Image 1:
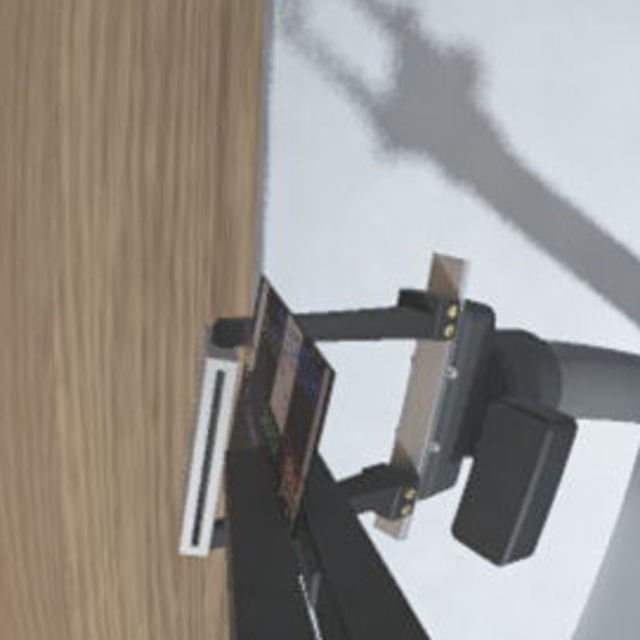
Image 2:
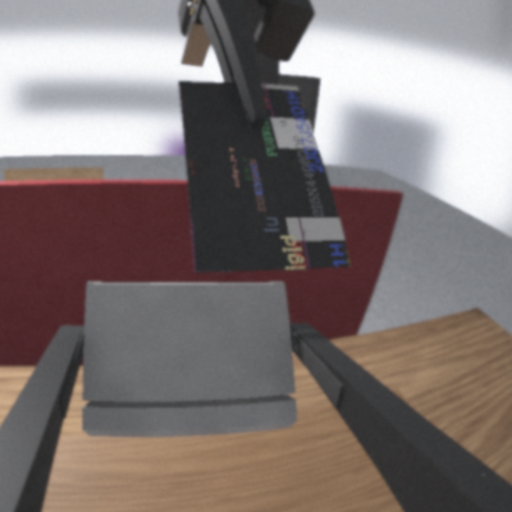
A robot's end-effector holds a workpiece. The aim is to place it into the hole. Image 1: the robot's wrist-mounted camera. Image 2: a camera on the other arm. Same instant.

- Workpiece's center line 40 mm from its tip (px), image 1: x=258, y=430
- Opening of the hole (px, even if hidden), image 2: x=187, y=287
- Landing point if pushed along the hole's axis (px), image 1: x=242, y=369
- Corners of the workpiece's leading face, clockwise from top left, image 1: x=259, y=278, x=263, y=279, x=228, y=460, x=225, y=460
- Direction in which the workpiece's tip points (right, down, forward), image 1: [-0.04, -0.20, 0.98]

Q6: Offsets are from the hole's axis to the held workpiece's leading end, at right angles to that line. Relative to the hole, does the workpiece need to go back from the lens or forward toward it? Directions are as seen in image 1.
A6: Back from the lens, 26.1 mm.

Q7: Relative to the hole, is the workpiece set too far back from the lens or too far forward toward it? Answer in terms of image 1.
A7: Too far forward toward the lens, 26.1 mm.
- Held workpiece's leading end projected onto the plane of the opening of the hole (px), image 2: x=279, y=280

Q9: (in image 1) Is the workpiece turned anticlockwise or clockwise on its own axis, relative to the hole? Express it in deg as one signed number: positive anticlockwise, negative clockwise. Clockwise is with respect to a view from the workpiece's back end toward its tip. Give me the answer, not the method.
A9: -2

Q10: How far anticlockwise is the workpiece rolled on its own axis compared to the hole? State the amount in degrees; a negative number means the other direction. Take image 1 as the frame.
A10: -2
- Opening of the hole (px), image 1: x=207, y=463

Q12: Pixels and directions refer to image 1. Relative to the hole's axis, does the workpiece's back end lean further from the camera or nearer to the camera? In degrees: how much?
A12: Further, 1°

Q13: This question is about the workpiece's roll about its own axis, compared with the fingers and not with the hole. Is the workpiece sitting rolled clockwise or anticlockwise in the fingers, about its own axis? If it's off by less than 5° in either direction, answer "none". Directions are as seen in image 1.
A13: Clockwise
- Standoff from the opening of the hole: 3.8 mm

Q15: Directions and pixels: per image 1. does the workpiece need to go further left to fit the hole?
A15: yes

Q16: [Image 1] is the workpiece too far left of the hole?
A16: no
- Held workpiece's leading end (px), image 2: x=278, y=269
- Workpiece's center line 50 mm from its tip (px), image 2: x=254, y=145
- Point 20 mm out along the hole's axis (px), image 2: x=184, y=230
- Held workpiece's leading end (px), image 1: x=243, y=373
